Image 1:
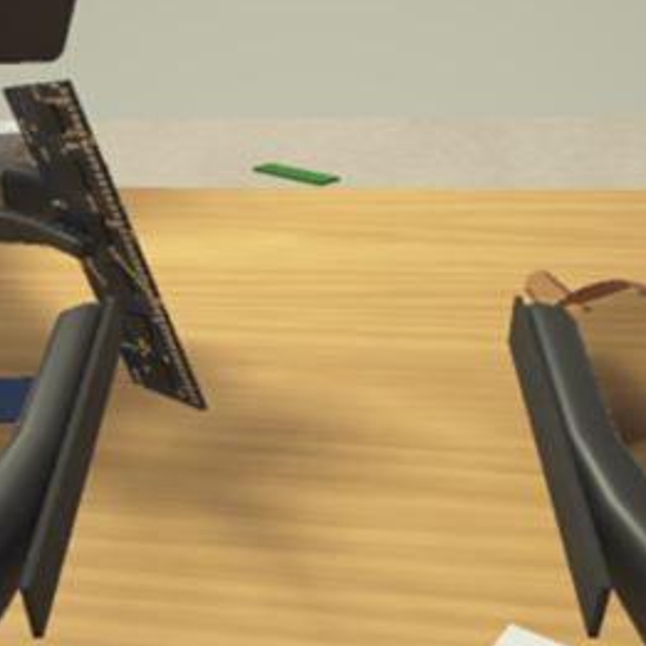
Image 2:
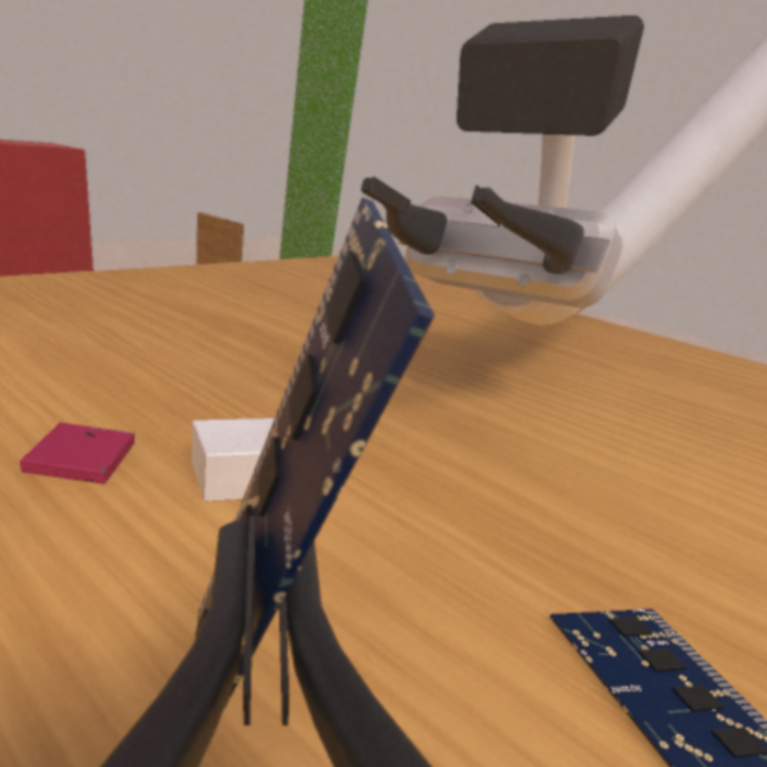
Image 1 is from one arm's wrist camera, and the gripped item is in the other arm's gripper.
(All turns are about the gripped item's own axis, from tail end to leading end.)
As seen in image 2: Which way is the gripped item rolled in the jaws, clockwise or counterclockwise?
clockwise
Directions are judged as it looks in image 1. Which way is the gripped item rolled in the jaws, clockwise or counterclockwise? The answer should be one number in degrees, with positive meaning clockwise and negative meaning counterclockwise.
-19
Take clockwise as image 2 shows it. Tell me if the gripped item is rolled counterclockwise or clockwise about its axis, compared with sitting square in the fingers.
clockwise
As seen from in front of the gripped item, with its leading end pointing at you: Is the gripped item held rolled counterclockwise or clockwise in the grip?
counterclockwise
